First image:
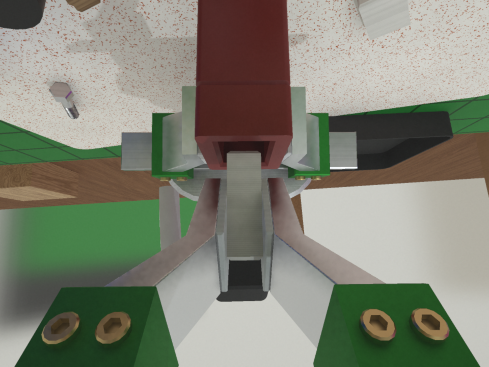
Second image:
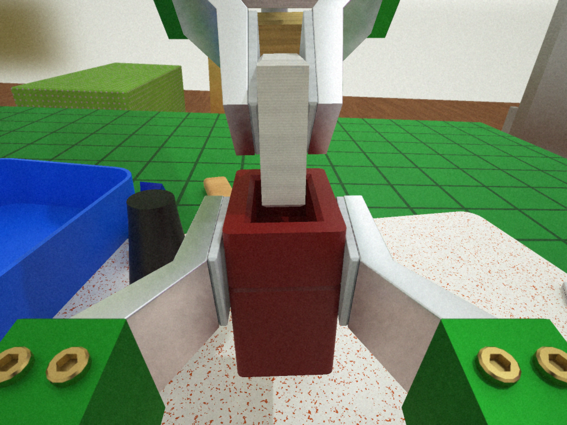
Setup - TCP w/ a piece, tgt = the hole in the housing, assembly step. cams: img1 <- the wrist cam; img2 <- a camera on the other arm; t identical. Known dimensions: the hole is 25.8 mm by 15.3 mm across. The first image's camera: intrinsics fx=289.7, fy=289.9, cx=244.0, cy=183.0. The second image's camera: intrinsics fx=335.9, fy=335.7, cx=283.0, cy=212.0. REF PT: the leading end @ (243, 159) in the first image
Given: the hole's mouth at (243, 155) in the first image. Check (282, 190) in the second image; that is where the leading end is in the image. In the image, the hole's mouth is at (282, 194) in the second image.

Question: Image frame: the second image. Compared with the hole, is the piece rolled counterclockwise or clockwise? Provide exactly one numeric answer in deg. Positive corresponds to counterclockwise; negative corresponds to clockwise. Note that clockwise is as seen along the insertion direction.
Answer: 0.0
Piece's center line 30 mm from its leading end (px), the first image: (244, 254)
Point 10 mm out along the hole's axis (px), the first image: (244, 185)
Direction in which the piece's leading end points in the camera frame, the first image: [-0.01, -0.98, 0.19]
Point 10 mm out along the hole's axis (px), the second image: (282, 157)
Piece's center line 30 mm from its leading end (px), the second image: (281, 62)
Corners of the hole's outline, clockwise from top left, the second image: (254, 176), (307, 175), (318, 218), (249, 220)
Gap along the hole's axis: 1.3 mm
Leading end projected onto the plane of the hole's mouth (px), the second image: (282, 194)
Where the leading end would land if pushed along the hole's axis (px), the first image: (243, 155)
